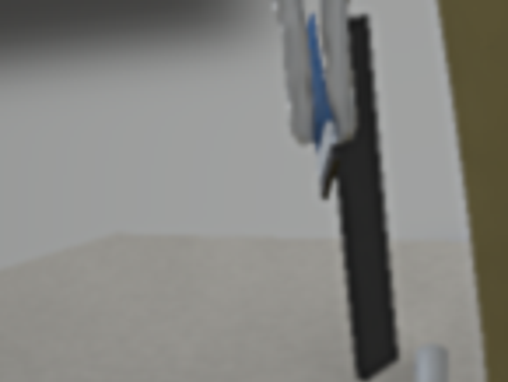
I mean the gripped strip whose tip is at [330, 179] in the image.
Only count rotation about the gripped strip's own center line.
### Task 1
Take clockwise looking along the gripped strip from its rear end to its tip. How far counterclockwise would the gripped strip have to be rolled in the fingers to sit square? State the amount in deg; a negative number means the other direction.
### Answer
-17

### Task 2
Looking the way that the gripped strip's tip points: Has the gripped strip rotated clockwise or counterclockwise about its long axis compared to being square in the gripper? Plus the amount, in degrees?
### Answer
17° counterclockwise

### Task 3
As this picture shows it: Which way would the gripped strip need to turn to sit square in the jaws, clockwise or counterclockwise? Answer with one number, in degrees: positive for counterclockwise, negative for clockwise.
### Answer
+17
